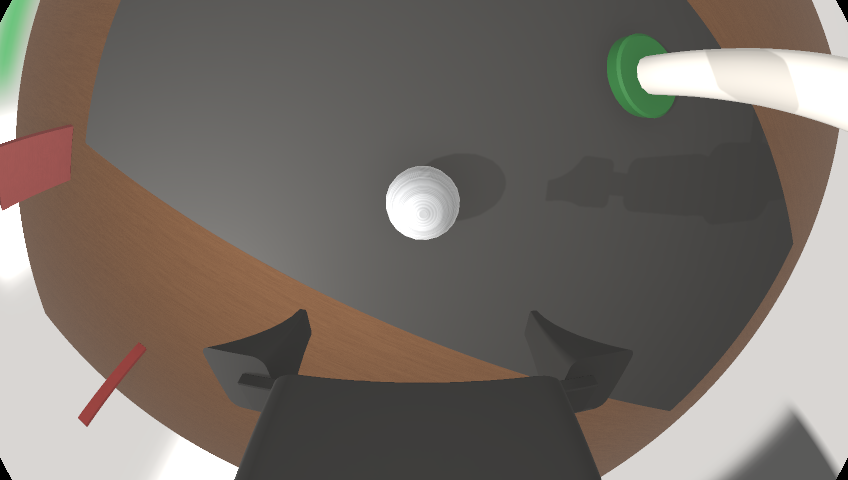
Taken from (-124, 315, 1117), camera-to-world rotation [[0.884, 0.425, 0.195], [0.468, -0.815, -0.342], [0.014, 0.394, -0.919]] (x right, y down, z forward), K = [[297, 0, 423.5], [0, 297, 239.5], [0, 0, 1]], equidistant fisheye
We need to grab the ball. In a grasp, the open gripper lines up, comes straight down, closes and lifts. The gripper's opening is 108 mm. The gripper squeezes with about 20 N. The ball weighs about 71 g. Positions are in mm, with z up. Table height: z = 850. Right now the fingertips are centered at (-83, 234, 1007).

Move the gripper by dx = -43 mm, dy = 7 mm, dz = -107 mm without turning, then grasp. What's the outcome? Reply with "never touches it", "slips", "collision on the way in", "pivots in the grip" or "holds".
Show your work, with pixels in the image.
Open fingertips: (307, 208) and (443, 207)
Their height above the table: 51 mm
Way in: a finger hits the ball at (444, 209).
Answer: collision on the way in

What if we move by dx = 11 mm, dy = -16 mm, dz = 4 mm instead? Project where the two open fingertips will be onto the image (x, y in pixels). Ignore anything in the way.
(319, 354) and (526, 354)

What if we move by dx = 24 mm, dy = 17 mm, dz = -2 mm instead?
(365, 314) and (577, 309)
